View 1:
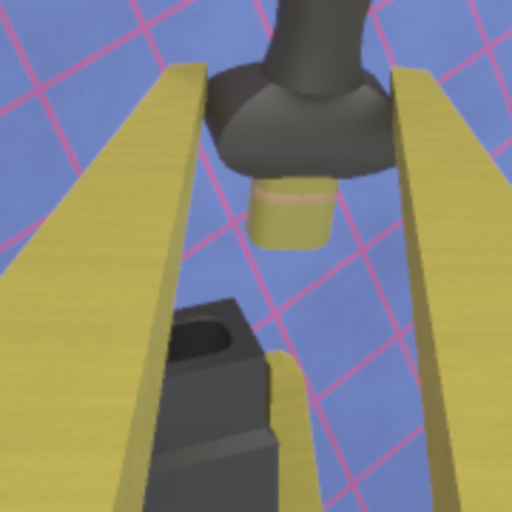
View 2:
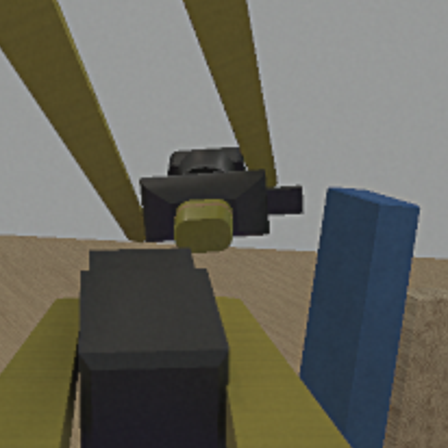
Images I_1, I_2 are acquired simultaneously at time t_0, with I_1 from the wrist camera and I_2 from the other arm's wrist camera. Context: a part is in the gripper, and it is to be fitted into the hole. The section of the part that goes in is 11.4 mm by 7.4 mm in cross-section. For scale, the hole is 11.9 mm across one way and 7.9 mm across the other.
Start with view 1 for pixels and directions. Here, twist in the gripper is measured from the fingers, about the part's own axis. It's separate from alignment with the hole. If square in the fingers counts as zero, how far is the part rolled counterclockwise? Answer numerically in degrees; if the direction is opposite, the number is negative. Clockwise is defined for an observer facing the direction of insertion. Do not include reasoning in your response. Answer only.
16
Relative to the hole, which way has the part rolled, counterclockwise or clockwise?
clockwise
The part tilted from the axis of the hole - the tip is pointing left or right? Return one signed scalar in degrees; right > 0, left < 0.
-7
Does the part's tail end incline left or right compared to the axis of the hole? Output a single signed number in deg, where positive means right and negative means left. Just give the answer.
7
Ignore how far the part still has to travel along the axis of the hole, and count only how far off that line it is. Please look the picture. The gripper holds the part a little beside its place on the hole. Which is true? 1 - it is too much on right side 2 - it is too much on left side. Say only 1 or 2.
1
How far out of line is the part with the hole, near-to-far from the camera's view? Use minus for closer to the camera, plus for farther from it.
+0.7 mm
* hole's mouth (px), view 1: [187, 338]
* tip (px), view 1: [286, 235]
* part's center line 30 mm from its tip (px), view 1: [318, 28]
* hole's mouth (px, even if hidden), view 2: [140, 285]
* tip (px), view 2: [203, 236]
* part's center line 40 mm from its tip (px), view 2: [206, 172]
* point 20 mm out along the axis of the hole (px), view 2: [135, 245]
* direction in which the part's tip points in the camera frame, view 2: [-0.07, 0.26, -0.96]
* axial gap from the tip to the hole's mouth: 15.2 mm
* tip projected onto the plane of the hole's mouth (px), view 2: [212, 265]
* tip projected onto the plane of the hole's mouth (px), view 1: [285, 333]
